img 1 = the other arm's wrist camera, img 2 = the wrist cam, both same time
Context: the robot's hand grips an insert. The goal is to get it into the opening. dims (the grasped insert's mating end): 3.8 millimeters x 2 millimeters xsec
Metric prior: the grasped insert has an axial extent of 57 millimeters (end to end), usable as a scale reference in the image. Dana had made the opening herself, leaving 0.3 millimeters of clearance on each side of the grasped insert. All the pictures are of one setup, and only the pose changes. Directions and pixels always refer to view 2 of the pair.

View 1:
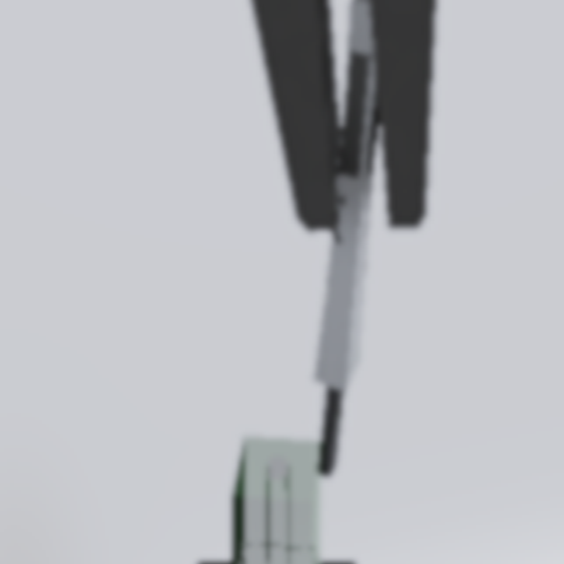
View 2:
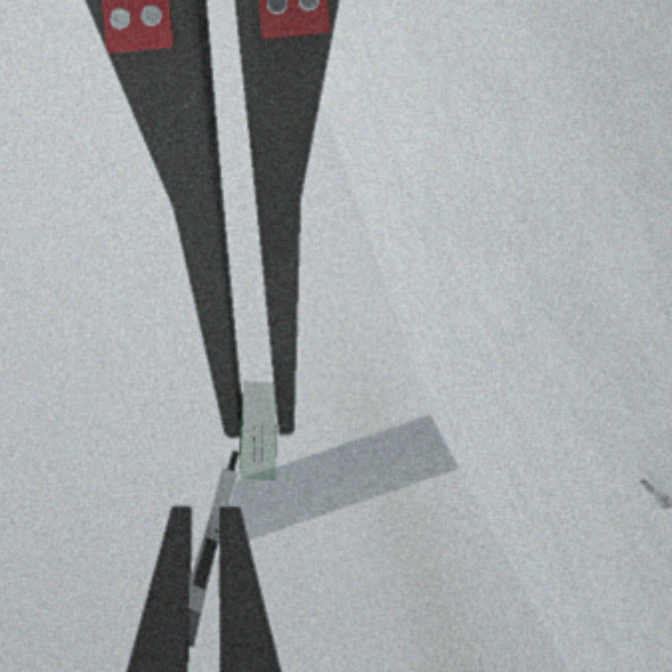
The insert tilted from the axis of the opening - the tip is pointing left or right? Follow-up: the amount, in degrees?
6° right
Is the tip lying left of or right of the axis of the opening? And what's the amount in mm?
5.9 mm left
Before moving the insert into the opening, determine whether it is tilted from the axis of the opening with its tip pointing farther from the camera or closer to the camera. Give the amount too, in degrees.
3° farther

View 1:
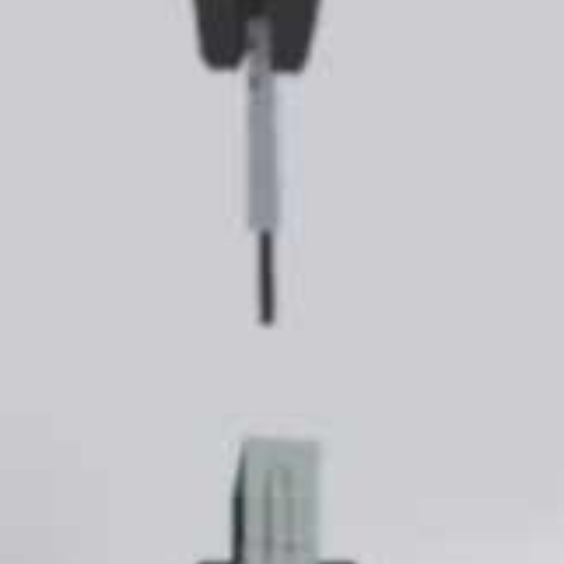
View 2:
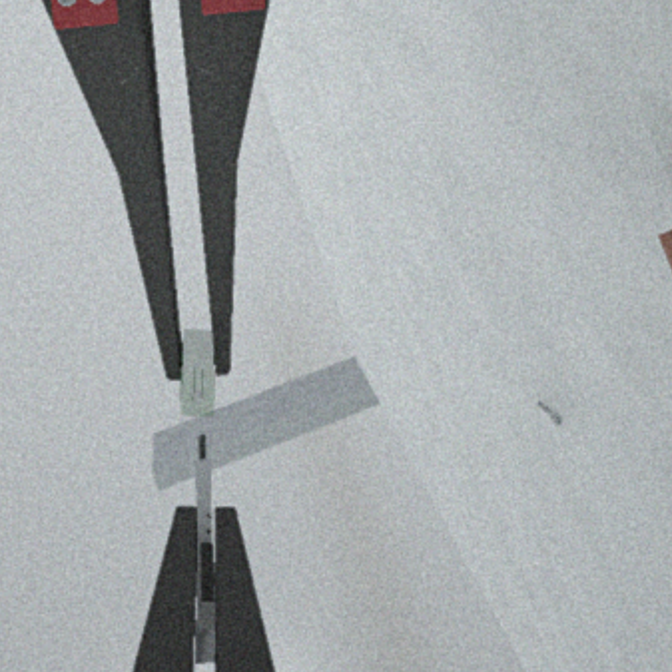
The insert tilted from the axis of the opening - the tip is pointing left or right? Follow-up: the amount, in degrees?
1° left
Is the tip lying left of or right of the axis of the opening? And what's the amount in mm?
1.4 mm right
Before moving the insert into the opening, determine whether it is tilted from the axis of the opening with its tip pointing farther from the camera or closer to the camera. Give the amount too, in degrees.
0°
